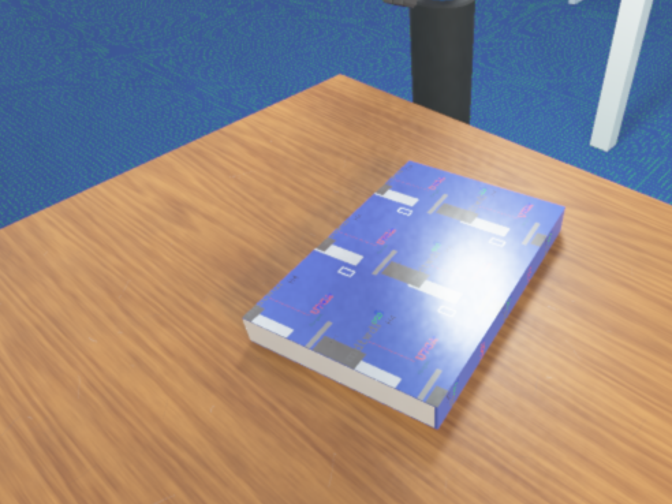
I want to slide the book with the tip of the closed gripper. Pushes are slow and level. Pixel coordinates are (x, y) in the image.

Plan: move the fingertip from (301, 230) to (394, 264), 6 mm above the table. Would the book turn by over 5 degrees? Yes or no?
No
